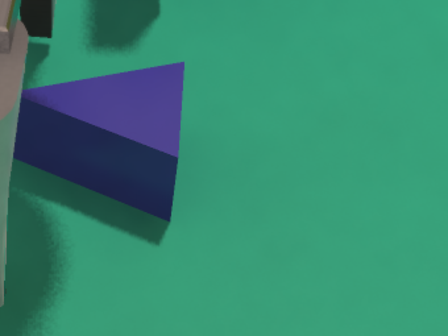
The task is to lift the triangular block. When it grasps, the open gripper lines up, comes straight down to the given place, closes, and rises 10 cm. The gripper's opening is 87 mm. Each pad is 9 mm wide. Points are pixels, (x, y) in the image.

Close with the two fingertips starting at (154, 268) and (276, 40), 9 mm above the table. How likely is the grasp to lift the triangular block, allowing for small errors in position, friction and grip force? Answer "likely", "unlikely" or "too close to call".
too close to call
